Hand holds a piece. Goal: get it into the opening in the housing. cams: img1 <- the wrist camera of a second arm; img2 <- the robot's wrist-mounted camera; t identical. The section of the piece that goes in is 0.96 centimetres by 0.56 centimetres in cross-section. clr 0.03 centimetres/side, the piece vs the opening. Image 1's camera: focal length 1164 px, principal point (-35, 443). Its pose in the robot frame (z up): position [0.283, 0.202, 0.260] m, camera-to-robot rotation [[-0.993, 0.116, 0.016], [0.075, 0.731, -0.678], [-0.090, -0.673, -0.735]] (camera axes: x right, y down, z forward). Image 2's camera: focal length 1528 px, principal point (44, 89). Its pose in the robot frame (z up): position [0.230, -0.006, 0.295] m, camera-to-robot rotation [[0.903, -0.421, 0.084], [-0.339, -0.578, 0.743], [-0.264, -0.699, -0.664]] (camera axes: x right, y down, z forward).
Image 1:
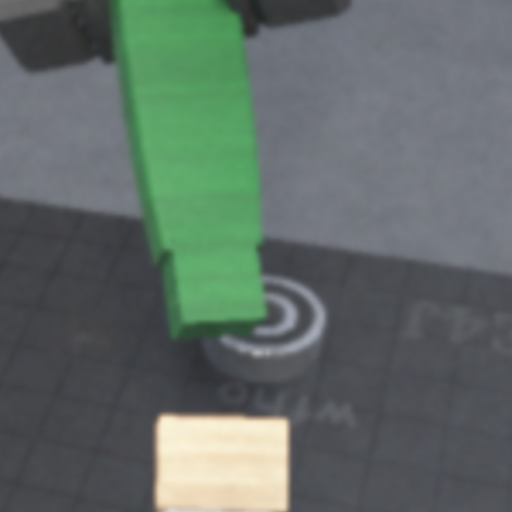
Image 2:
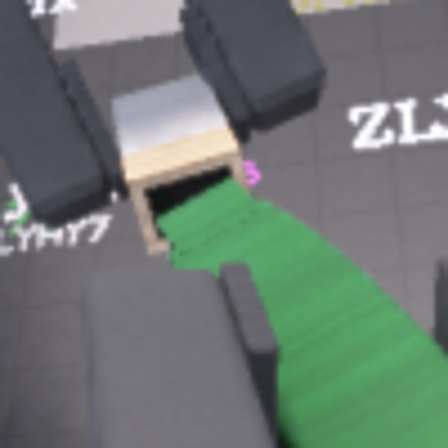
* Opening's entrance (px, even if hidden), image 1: (219, 430)
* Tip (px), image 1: (218, 329)
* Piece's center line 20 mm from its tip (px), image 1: (196, 172)
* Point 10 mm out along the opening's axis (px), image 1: (221, 346)
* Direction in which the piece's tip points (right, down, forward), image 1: [0.07, 0.96, -0.28]
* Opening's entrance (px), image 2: (193, 202)
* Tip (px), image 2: (204, 219)
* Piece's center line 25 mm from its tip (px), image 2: (271, 298)
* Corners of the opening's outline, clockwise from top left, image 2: (145, 190), (228, 165), (242, 213), (159, 237)
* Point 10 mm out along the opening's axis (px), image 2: (203, 231)
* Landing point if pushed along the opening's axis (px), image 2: (192, 186)
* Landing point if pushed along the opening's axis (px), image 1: (217, 425)
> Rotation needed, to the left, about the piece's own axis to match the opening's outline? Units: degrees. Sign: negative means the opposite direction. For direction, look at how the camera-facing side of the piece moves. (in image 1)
11
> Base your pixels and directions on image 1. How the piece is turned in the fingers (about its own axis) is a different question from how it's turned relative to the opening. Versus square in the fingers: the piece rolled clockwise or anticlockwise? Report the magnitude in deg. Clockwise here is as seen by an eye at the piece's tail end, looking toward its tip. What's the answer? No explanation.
27 degrees anticlockwise
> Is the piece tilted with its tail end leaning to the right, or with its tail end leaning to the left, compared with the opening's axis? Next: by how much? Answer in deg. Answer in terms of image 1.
8 degrees left
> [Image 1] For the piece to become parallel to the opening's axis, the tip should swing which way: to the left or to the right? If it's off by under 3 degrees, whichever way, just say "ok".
Left
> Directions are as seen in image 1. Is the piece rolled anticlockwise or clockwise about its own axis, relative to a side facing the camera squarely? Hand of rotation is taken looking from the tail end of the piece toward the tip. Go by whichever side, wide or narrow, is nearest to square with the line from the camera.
Anticlockwise
